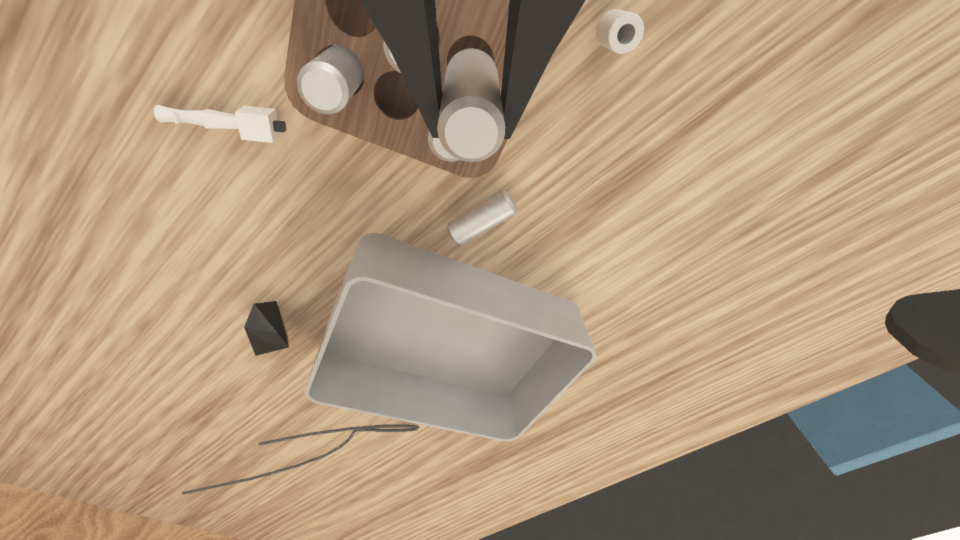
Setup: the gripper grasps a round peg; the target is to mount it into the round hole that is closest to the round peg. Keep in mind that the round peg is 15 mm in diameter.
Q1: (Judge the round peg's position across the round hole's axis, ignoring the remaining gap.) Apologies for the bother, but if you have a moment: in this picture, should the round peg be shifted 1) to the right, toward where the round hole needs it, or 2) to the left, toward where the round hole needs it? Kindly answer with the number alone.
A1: 1

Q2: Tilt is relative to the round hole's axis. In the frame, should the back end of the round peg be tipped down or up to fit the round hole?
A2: up

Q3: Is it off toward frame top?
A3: Yes

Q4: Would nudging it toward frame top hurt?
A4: Yes

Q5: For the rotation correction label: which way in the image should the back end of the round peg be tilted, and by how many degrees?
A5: Right, 3°

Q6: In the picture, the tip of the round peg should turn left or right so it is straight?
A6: left

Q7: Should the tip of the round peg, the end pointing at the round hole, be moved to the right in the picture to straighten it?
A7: No
